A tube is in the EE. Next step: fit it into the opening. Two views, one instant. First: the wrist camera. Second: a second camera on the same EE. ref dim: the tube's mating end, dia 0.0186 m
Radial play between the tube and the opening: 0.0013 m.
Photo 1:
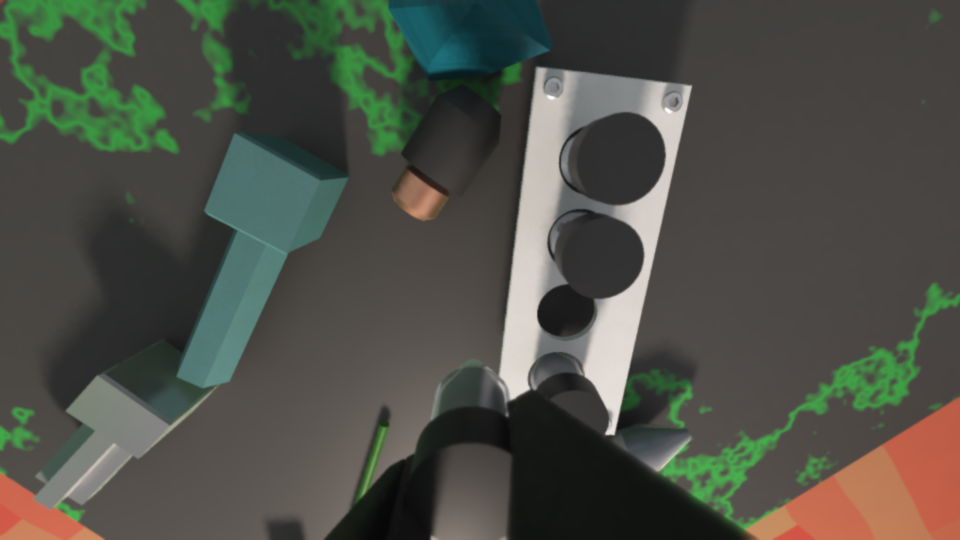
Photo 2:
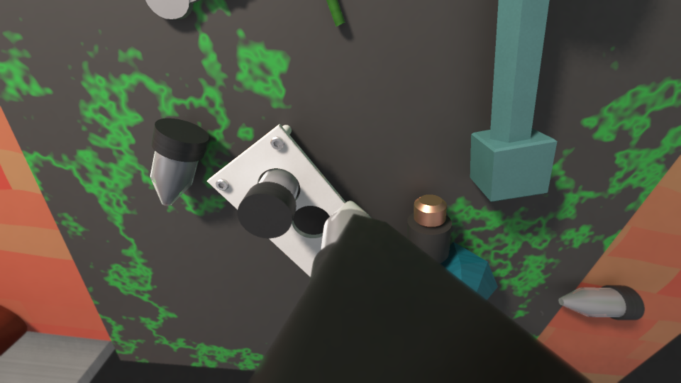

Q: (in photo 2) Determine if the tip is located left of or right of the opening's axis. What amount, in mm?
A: 16.6 mm right

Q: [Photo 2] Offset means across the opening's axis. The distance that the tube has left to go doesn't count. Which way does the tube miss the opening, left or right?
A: right

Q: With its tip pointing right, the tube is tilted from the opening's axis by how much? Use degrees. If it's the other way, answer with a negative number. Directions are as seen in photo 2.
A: 0.0

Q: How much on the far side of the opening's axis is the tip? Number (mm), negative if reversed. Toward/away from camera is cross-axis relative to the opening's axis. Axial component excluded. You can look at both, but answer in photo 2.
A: -28.4

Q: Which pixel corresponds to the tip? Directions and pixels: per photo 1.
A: (473, 366)

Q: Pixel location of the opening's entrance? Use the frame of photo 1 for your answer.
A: (567, 313)

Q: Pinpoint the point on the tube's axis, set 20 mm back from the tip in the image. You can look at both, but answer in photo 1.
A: (472, 408)

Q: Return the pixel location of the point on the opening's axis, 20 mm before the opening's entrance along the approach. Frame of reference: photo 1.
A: (581, 338)

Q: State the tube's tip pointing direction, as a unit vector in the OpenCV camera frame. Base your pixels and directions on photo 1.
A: [-0.03, -0.28, 0.96]

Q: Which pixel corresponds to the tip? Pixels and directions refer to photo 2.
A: (350, 206)

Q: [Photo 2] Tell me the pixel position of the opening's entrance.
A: (311, 222)

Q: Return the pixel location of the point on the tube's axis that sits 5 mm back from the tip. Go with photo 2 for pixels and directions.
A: (350, 212)

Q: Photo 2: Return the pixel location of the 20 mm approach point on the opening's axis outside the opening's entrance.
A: (306, 247)

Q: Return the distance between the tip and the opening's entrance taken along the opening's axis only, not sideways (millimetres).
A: 24.8

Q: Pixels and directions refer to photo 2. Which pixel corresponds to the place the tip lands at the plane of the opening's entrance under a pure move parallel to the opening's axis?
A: (350, 178)

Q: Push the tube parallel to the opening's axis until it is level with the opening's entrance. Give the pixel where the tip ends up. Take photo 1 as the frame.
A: (474, 330)
